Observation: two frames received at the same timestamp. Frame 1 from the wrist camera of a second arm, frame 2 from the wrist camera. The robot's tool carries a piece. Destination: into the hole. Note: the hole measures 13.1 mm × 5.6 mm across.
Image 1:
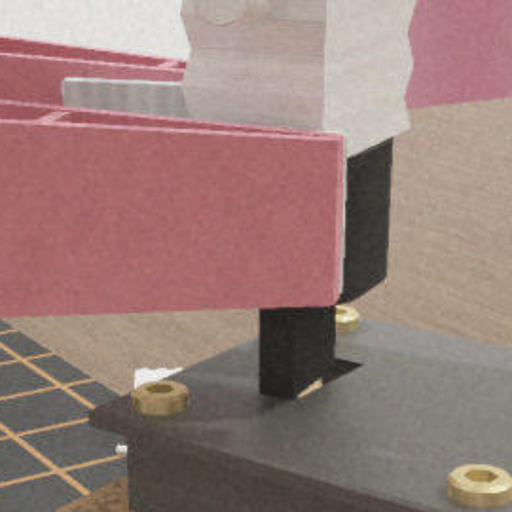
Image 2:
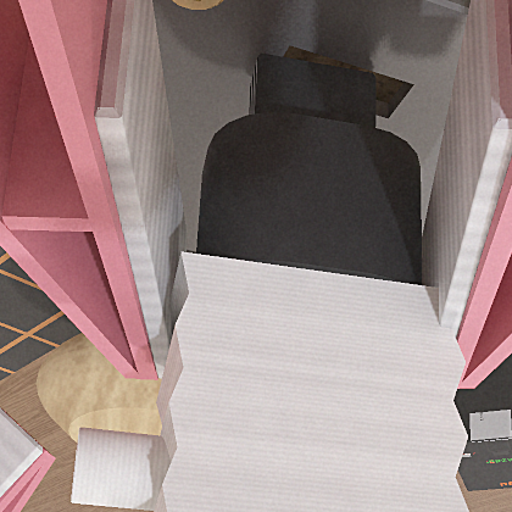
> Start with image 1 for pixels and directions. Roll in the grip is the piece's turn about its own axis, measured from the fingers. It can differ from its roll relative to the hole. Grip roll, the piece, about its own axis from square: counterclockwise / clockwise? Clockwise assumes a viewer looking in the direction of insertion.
Clockwise
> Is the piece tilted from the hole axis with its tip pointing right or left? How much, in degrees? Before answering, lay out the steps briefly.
Tip at [297, 381]
30 mm back along its center line: [302, 103]
If it were straight, that would be at [302, 103]
The difference has a component of 0.3 px left
At about 9.83 px/mm, that's 0.3 / 9.83 = 0.0 mm
Its back end leans asin(0.0 / 30) = 0° that way
Final answer: 0°
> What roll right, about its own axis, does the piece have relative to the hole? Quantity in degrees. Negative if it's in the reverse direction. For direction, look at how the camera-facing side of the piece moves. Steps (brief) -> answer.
Across its tip, its midline runs from [281, 378] to [313, 383]
Matched to the hole, that would run from [283, 377] to [311, 384]
So it's rolled about 10° right
Final answer: +10
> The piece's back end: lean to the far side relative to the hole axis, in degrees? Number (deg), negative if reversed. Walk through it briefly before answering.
Tip at [297, 381]
30 mm back along its center line: [302, 103]
If it were straight, that would be at [302, 103]
The difference has a component of 0.1 px to the near side
At about 1.64 px/mm, that's 0.1 / 1.64 = 0.1 mm
Its back end leans asin(0.1 / 30) = 0° that way
Final answer: 0
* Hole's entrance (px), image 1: [312, 375]
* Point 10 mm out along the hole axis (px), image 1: [314, 289]
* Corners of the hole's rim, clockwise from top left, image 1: [257, 386], [323, 354], [364, 364], [300, 397]
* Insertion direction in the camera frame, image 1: [0.00, 0.90, 0.43]
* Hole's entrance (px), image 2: [341, 83]
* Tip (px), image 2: [312, 76]
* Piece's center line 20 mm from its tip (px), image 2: [307, 253]
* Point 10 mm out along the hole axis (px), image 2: [339, 168]
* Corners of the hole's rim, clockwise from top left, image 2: [289, 45], [414, 84], [388, 118], [268, 82]
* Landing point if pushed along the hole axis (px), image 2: [312, 75]
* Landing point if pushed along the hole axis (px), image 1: [297, 382]
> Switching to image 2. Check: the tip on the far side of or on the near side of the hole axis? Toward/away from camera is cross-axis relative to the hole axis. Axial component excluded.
Near side
